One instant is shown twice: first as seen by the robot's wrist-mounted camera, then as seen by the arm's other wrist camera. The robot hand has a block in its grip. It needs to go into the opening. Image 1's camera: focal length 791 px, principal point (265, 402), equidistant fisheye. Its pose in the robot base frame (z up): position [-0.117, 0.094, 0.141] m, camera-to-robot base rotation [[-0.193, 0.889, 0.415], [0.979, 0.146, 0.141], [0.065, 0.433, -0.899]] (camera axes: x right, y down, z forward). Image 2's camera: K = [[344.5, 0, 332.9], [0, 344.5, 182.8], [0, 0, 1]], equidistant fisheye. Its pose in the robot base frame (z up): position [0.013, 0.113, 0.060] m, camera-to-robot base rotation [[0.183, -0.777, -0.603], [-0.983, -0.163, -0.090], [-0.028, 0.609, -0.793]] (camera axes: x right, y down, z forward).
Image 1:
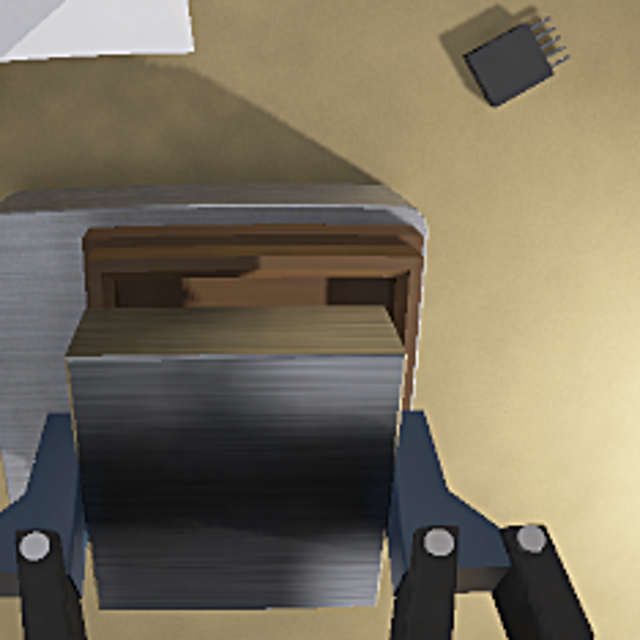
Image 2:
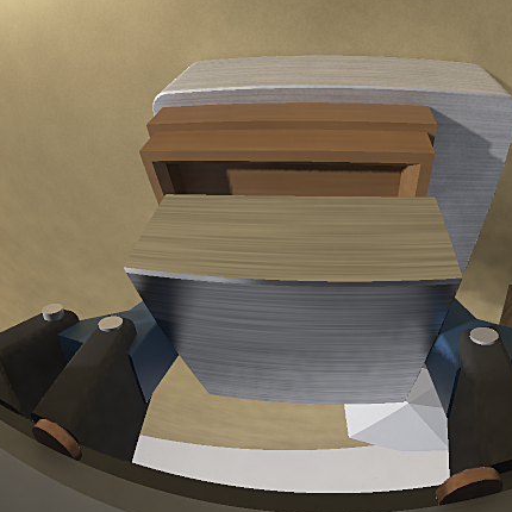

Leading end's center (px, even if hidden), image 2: (302, 283)
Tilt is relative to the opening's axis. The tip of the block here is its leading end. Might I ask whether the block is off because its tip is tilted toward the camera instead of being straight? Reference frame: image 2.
No
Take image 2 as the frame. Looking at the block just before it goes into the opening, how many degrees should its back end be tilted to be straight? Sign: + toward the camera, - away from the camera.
-3°
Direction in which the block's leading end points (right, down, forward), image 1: [-0.05, -0.48, 0.88]
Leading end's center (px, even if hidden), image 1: (235, 434)
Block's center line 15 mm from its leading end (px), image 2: (297, 341)
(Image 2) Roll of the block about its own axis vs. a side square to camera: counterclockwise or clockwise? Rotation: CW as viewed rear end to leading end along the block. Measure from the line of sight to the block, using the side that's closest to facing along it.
Counterclockwise
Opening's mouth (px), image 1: (256, 409)
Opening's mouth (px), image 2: (288, 256)
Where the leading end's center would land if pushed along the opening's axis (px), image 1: (234, 413)
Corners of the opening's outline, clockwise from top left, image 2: (161, 168), (409, 171), (383, 312), (215, 304)
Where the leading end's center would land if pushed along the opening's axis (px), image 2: (305, 254)
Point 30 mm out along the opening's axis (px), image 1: (266, 493)
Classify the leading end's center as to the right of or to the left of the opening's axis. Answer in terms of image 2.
Right
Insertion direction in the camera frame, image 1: [-0.06, -0.43, 0.90]
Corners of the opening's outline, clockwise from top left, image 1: (112, 283), (398, 280), (378, 517), (131, 523)
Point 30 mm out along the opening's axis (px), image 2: (272, 370)
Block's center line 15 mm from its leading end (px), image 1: (236, 480)
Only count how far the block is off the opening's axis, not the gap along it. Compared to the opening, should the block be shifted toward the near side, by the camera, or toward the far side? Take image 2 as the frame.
Toward the far side, 1.3 mm.
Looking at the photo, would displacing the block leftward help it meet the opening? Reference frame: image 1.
No
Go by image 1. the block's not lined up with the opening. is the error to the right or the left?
to the left
